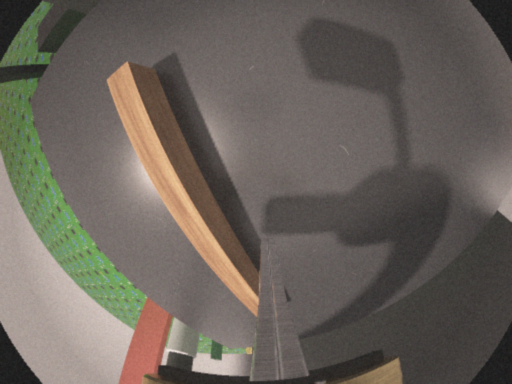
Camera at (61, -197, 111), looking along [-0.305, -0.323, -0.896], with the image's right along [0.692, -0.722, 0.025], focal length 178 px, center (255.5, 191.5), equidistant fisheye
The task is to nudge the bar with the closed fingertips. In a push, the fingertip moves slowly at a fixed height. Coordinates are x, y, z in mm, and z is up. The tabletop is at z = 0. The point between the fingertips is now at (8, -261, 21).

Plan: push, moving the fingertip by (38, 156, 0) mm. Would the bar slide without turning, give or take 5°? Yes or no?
Yes

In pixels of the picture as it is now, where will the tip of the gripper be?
(121, 43)
